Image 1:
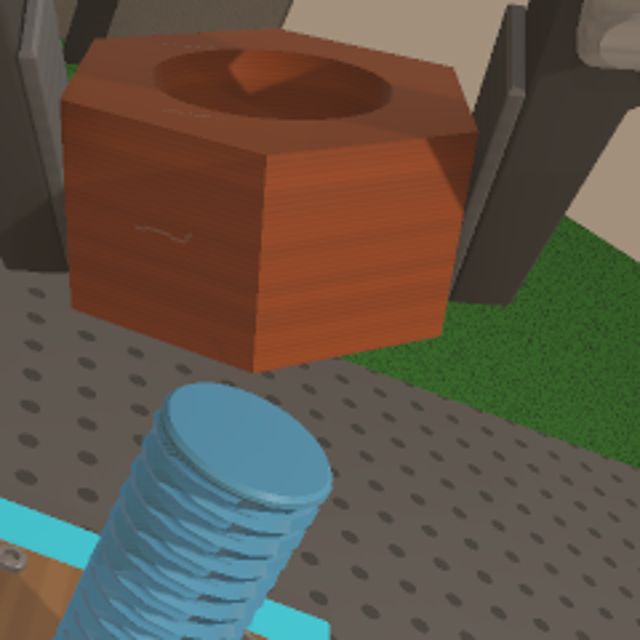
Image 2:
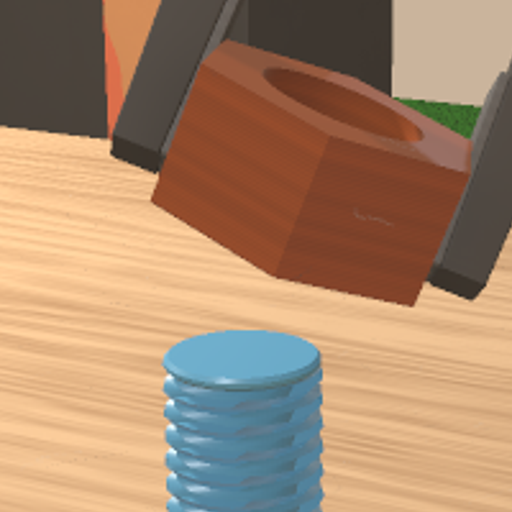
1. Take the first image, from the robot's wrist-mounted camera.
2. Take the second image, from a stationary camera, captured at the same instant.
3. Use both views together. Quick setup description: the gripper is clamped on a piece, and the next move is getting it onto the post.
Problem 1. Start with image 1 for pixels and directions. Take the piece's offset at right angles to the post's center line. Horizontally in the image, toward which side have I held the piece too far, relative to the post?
The left.

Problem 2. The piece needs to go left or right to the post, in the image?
Right

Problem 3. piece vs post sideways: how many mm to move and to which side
7.4 mm, right

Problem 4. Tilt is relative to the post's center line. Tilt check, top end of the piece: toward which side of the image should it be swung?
Right

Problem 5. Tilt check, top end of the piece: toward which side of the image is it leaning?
Left

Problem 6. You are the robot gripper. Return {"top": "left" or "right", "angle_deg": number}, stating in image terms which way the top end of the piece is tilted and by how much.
{"top": "left", "angle_deg": 21}
